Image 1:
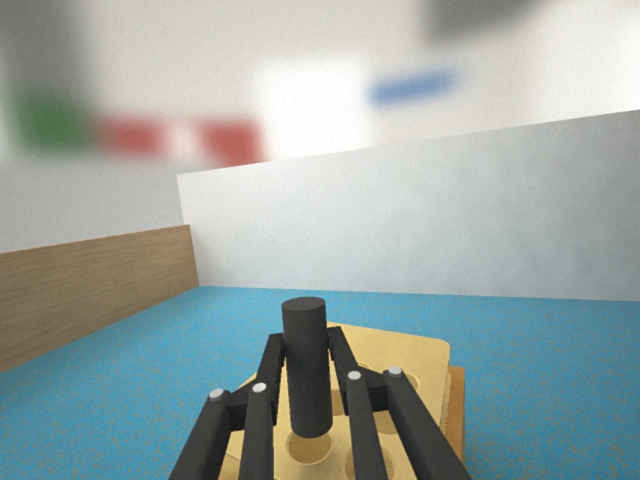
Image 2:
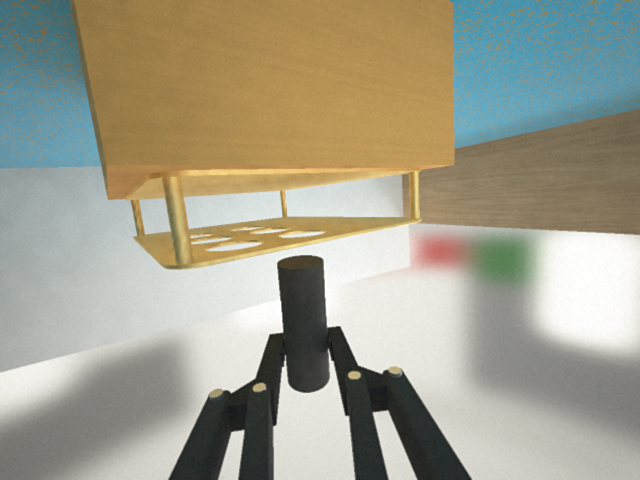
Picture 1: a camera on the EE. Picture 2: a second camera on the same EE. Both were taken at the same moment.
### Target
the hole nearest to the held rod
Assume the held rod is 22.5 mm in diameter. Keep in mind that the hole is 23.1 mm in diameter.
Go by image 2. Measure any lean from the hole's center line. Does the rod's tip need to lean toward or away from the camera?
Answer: It needs to lean away from the camera.

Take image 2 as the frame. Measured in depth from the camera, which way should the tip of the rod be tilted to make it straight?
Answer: Away from the camera

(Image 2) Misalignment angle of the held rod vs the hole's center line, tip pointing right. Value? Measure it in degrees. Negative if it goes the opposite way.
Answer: +1

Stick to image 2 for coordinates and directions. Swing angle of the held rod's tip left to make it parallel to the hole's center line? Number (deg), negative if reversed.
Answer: +1
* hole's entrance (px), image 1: (309, 441)
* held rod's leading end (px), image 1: (311, 421)
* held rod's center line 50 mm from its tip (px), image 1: (305, 329)
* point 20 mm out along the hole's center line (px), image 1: (306, 408)
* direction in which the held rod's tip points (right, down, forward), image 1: [0.07, 0.99, 0.08]
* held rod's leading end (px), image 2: (300, 261)
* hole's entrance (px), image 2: (302, 236)
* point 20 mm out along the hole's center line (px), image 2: (306, 277)
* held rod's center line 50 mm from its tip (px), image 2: (307, 353)
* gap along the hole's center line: 11.9 mm
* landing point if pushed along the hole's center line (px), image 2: (297, 237)
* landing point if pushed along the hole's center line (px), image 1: (313, 441)
